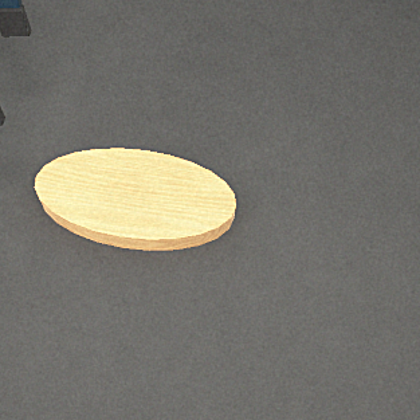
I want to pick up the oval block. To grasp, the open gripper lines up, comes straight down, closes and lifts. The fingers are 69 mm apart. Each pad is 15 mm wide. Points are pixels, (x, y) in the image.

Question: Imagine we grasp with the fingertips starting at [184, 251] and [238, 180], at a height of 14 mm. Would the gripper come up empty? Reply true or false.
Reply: true
